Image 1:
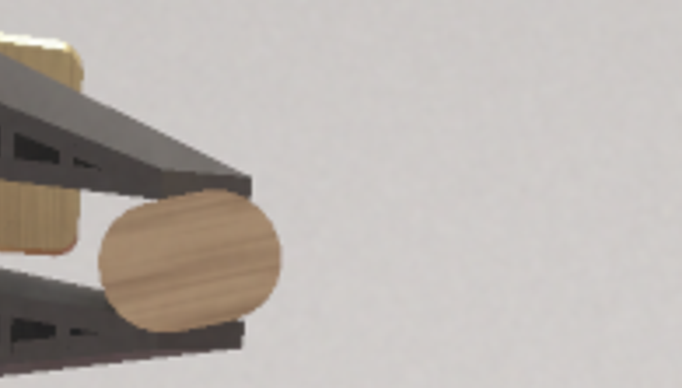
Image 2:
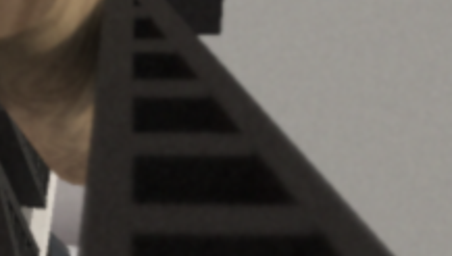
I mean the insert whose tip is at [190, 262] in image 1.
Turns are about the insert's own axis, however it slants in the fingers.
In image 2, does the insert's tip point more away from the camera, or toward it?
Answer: away
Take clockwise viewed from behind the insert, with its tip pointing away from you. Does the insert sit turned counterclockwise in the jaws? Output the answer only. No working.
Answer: no
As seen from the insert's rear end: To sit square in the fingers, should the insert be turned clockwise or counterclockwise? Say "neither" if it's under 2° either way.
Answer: counterclockwise
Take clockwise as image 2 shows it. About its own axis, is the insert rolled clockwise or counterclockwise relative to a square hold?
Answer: clockwise
